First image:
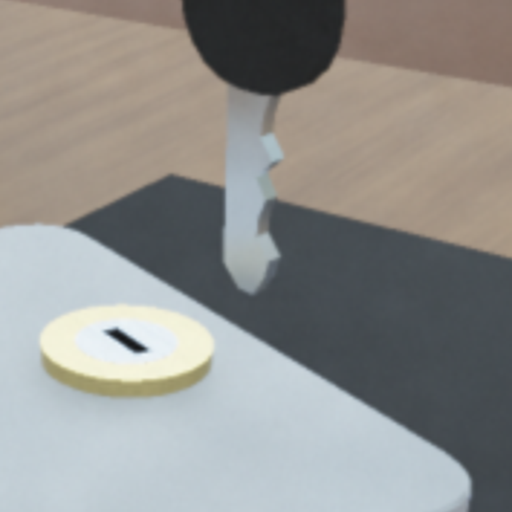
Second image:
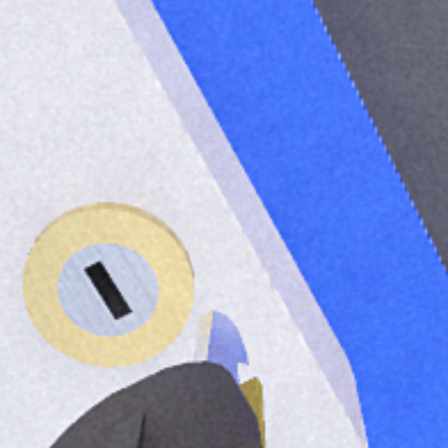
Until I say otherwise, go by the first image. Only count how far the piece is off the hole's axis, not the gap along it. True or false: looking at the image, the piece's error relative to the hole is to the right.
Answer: True
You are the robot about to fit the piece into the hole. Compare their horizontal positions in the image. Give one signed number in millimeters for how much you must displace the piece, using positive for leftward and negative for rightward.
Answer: +16.9 mm
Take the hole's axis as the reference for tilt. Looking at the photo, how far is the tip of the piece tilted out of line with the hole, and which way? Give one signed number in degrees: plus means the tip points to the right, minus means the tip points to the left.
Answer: 3°
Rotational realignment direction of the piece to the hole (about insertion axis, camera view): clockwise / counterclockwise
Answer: clockwise
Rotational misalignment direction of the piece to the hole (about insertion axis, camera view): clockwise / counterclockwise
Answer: counterclockwise
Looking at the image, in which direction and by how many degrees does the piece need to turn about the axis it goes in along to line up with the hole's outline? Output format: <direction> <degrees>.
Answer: clockwise 8
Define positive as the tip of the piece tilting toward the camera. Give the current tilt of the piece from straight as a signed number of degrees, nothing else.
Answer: -2
